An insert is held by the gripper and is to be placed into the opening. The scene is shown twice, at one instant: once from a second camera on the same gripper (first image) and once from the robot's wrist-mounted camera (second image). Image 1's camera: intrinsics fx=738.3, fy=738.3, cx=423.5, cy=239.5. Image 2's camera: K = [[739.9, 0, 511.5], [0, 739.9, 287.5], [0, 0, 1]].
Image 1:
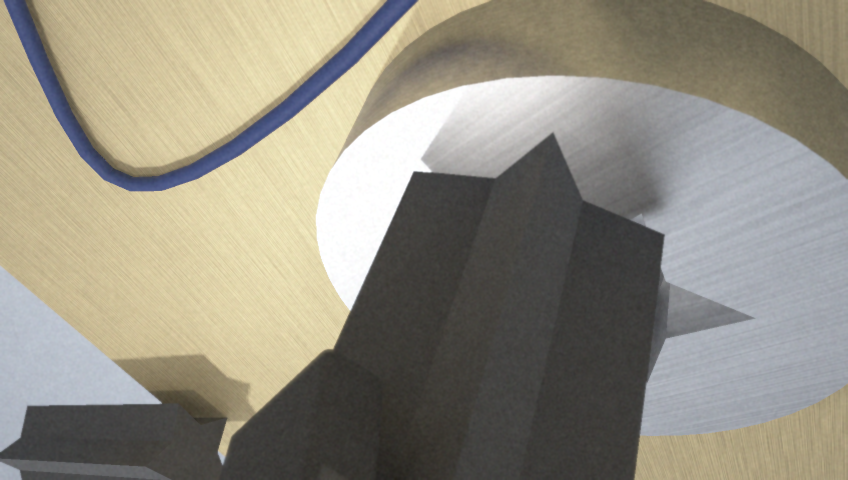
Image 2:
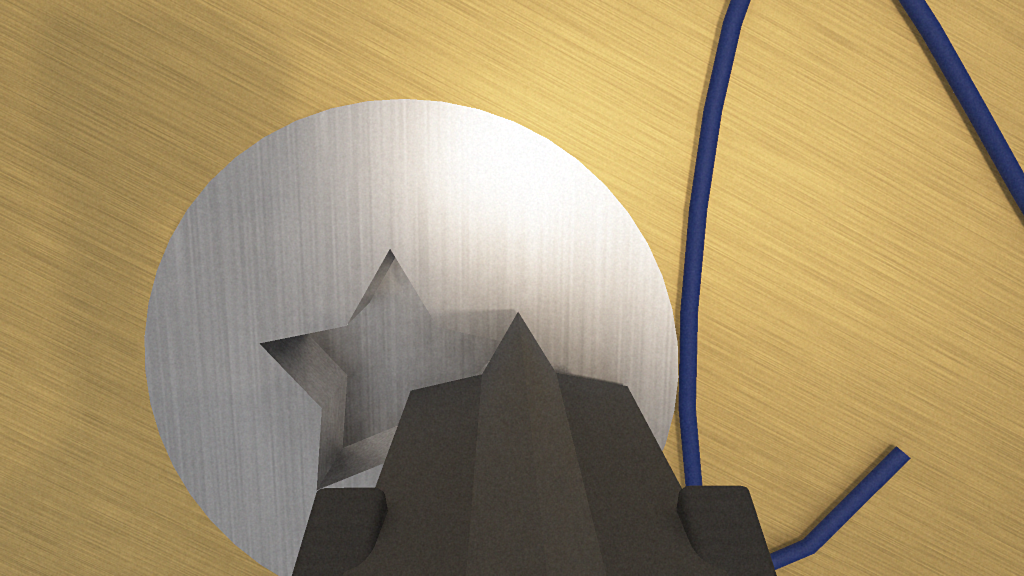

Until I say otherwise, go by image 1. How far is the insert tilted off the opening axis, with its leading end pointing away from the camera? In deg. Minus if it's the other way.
1
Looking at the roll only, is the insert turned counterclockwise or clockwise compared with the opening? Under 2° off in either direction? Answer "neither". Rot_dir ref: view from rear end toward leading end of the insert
neither
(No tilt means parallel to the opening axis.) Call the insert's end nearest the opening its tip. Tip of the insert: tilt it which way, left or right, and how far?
2° to the left
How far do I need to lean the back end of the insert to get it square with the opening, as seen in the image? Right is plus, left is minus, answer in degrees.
2°
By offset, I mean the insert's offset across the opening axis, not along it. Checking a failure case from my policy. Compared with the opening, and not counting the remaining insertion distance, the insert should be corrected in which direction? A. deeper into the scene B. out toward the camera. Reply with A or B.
A
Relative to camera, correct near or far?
Far
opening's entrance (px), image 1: (598, 306)
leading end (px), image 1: (529, 228)
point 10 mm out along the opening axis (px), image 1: (591, 352)
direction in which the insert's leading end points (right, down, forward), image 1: [0.29, -0.73, 0.62]
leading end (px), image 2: (519, 421)
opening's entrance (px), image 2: (393, 386)
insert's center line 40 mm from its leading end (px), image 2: (527, 532)
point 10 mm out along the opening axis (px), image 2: (383, 405)
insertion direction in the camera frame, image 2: [0.02, -0.19, 0.98]
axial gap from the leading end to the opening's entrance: 2.1 mm
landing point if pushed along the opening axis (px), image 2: (519, 417)
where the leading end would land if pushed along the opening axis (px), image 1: (531, 219)
